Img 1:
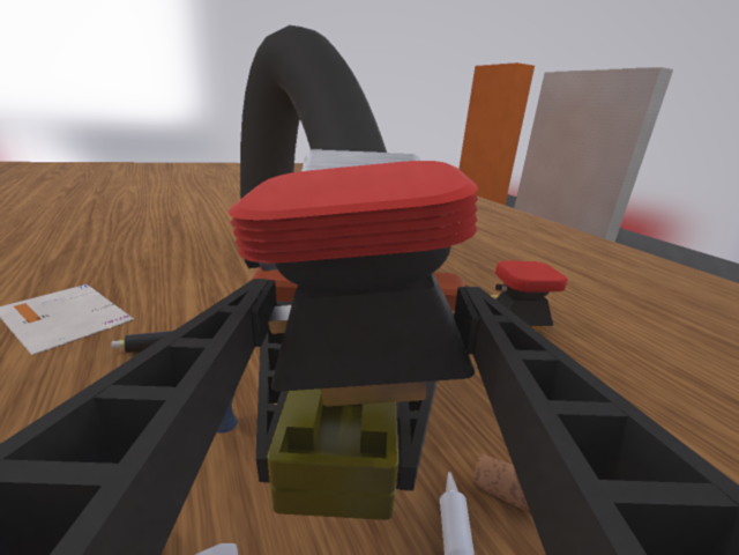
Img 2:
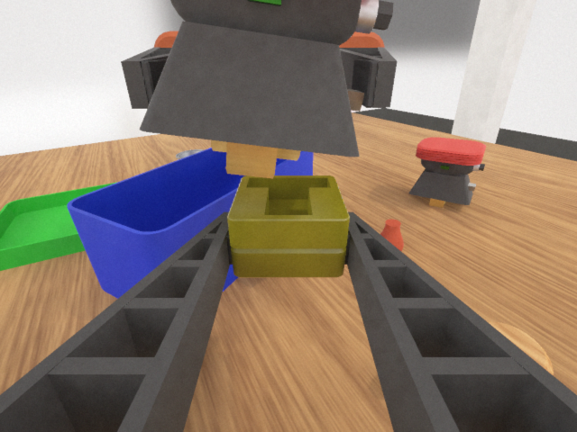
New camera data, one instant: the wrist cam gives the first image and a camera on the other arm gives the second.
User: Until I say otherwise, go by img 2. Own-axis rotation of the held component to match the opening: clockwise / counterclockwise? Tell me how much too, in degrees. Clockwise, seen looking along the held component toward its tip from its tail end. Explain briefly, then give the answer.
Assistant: Across its tip, its midline runs from (208, 155) to (298, 166)
Matched to the opening, that would run from (209, 155) to (298, 166)
So it's rolled about 1° counterclockwise
Final answer: Clockwise, 1°

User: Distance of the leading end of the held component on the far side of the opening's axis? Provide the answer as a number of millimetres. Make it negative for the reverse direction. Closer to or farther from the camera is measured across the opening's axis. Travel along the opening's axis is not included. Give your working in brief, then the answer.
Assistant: Img 2: tip at (254, 161), opening at (288, 194)
Img 1: tip at (374, 371), opening at (338, 415)
Let g be the gap along the axis, d the offset away from img 2's camera, and s the offset to the right in img 2
s ≈ -11.4 mm
In img 2 it looks 10.5 mm out along the axis: 0.91 g + 0.41 d + 0.02 s = 10.5
In img 1 it looks 13.3 mm out along the axis: 0.73 g - 0.68 d + 0.03 s = 13.3
Solving: g = 14.0 mm, d = -5.0 mm
Final answer: -5.0

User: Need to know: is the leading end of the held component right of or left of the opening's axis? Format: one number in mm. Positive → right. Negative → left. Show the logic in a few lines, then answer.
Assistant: Tip at (254, 161), opening at (288, 194)
Gap along the axis ≈ 14.1 mm
Pushed straight in, it lands at (256, 200)
Its miss has a component of 32.4 px left
Scale that way ≈ 2.85 px/mm
Offset = 32.4 / 2.85 = 11.4 mm
Final answer: -11.4

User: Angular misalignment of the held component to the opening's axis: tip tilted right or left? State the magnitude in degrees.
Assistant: Left, 8°
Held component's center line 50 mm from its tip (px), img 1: (358, 225)
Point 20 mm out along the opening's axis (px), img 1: (339, 365)
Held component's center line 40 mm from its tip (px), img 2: (266, 14)
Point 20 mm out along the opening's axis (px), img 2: (288, 138)
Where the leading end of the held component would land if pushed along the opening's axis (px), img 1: (372, 405)

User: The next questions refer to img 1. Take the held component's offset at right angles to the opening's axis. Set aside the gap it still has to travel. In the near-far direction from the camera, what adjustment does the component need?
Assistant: Move it nearer the camera.

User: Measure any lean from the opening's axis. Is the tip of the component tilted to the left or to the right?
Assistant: The tip is tilted to the right.

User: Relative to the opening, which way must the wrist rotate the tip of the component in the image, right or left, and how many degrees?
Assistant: Left, 7 degrees
